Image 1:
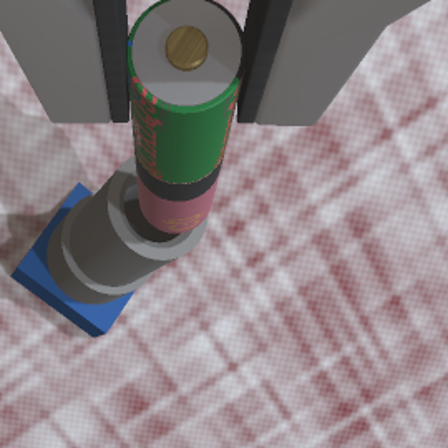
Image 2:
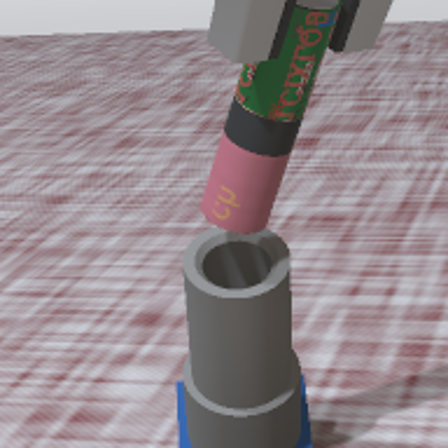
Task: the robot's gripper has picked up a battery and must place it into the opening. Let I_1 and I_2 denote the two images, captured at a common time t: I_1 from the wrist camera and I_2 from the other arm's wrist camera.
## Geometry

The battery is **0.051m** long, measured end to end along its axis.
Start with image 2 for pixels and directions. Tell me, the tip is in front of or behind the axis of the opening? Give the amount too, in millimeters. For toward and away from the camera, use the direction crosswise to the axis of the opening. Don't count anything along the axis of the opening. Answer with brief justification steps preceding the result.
Image 2: tip at (233, 215), opening at (236, 259)
Image 1: tip at (175, 197), opening at (159, 206)
Let g be the gap along the axis, d the offset away from image 2's camera, and s the offset to the right in image 2
s ≈ -0.3 mm
In image 2 it looks 9.1 mm out along the axis: 0.72 g + 0.69 d = 9.1
In image 1 it looks 3.5 mm out along the axis: 0.44 g - 0.87 d - 0.22 s = 3.5
Solving: g = 11.1 mm, d = 1.6 mm
So: Behind, 1.6 mm

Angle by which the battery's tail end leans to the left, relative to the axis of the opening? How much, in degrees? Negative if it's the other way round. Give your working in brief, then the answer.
Tip at (233, 215)
30 mm back along its center line: (274, 86)
If it were straight, that would be at (228, 98)
The difference has a component of 47.6 px to the right
At about 5.21 px/mm, that's 47.6 / 5.21 = 9.1 mm
Its tail end leans asin(9.1 / 30) = 18° that way, so its tip points to the left
So: -18

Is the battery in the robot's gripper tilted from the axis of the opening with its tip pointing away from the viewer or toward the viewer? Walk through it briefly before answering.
If it were straight, the battery would be seen about 48° from end-on
It's seen about 60° from end-on
Its tail end leans 60 - 48 = 12° away from the viewer, so its tip points toward the viewer
So: Toward
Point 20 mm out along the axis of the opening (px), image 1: (198, 175)
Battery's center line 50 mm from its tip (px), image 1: (186, 51)
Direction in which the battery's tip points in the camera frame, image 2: [-0.23, 0.79, 0.57]
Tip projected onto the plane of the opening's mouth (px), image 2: (235, 254)
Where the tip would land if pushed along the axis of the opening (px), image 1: (156, 212)

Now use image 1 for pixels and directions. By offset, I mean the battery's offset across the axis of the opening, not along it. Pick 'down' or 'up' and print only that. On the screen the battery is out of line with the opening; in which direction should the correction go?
up

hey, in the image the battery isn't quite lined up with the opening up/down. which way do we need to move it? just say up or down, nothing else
up
